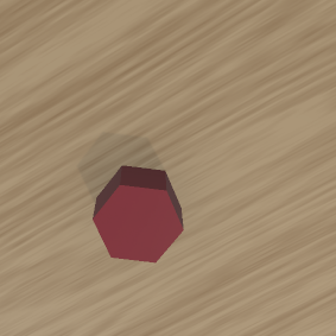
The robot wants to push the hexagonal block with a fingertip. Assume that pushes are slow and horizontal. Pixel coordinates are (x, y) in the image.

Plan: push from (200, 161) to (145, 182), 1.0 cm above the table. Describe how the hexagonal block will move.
It slides, and turns counterclockwise by about 35° (seen from above).
